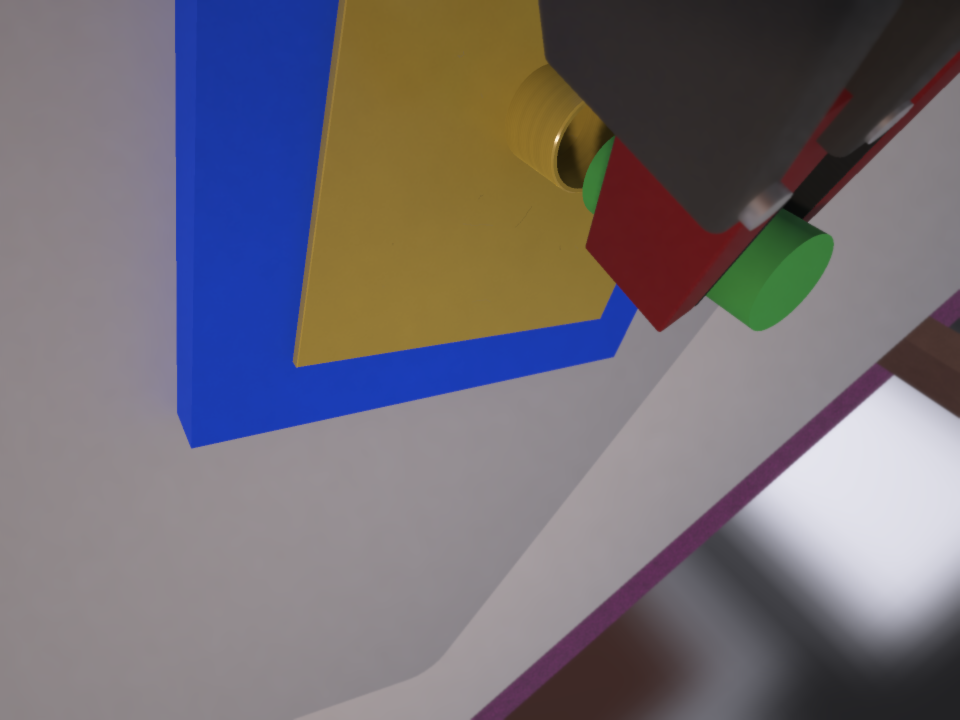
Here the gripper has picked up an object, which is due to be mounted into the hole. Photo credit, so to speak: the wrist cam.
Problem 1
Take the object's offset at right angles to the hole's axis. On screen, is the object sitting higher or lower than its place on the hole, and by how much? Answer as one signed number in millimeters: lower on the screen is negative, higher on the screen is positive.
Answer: -2 mm

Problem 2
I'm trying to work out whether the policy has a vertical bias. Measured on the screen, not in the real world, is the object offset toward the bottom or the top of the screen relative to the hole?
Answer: Bottom

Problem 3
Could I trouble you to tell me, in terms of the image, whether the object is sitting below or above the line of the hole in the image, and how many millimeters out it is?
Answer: Below, 2 mm

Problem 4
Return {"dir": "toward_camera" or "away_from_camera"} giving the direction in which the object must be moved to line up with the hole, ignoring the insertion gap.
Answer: {"dir": "toward_camera"}

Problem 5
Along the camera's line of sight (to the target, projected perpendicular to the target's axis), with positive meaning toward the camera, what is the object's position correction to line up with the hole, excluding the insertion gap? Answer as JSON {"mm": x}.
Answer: {"mm": 3}

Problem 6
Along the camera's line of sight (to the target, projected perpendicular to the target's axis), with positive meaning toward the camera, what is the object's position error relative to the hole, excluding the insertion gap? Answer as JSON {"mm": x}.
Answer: {"mm": -3}
